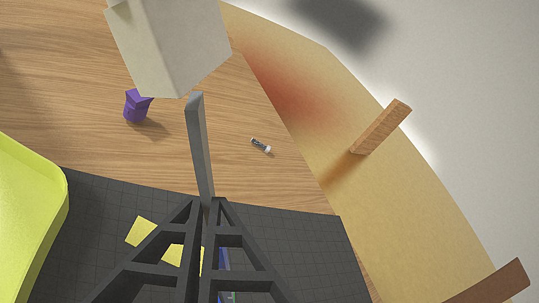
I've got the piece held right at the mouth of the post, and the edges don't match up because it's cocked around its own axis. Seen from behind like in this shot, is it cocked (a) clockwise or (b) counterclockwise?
a
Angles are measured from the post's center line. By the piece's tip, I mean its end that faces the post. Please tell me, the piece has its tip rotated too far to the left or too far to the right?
Too far to the right.
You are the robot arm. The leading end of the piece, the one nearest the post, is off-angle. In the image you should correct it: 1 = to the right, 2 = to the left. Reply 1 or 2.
2
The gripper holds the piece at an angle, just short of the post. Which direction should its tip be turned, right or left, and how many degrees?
Left, 13 degrees
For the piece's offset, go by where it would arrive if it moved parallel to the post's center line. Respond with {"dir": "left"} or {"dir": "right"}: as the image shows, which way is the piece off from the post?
{"dir": "left"}
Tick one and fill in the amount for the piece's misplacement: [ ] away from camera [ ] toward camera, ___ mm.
Toward camera, 3.6 mm
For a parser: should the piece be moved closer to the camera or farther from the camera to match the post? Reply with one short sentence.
It should be moved farther from the camera.
